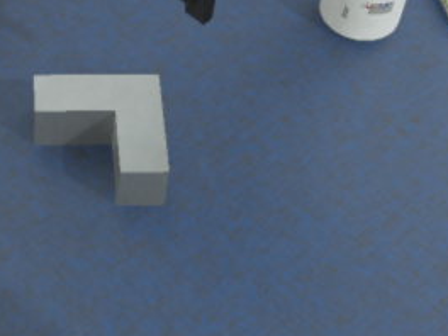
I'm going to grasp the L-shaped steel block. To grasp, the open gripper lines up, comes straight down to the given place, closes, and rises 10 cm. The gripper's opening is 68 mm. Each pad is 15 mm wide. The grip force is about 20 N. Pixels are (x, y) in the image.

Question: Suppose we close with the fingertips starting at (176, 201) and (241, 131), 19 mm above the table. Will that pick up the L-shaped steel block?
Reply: No.
